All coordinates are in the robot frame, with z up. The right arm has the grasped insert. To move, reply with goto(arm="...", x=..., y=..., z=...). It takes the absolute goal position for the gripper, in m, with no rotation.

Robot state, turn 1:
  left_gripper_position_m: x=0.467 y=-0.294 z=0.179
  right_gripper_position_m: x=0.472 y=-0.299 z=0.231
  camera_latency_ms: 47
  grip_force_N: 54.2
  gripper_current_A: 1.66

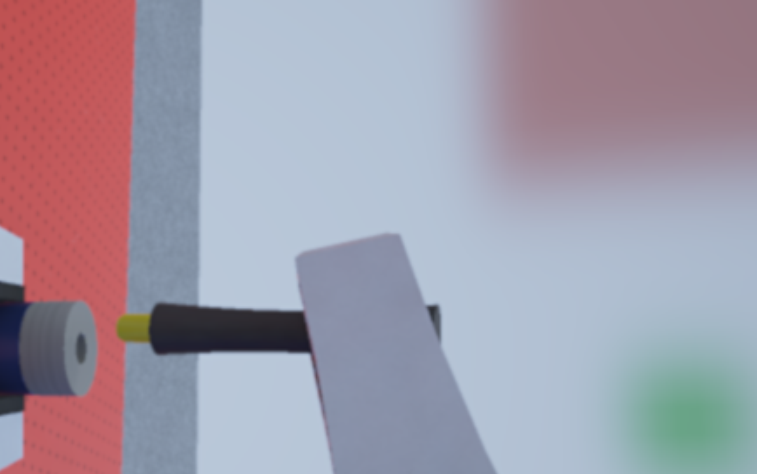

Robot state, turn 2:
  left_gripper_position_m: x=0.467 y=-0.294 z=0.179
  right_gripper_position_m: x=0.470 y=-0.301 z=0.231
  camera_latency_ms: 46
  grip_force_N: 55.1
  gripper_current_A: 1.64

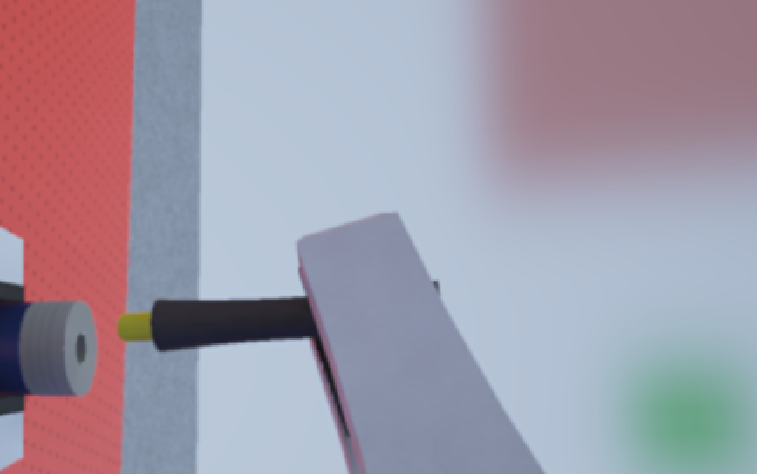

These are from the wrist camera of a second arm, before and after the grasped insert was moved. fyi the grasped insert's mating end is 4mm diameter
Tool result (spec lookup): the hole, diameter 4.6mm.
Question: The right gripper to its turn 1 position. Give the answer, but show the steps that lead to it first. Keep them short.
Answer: Now at x=0.470 y=-0.301 z=0.231
Move by x=0.002 y=0.002 z=0.000
x: 0.470 + 0.002 = 0.472
y: -0.301 + 0.002 = -0.299
z: 0.231 + 0.000 = 0.231
=> goto(arm="right", x=0.472, y=-0.299, z=0.231)
